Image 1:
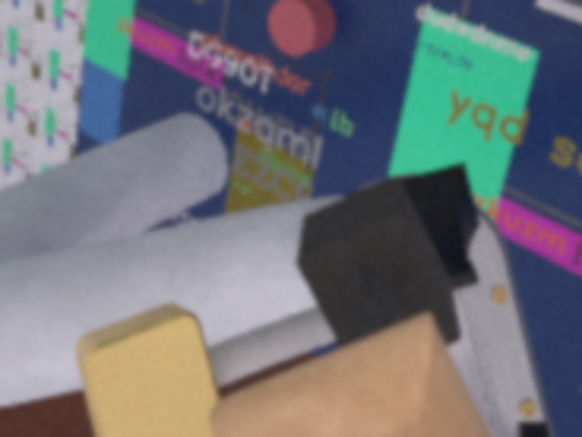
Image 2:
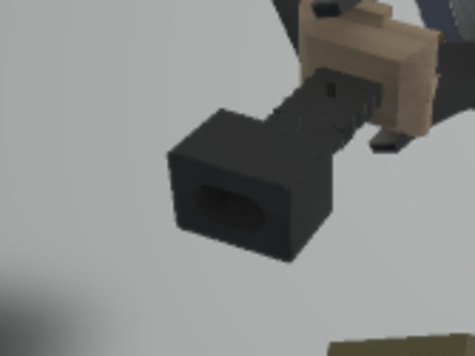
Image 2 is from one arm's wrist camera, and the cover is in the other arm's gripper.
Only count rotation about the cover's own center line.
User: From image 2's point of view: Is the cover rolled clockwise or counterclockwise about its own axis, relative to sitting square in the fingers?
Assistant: clockwise
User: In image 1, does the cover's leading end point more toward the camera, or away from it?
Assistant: away
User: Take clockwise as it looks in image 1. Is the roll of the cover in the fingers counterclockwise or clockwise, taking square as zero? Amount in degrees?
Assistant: counterclockwise, 24°
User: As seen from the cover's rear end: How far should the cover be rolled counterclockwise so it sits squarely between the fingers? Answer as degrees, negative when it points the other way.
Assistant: -24
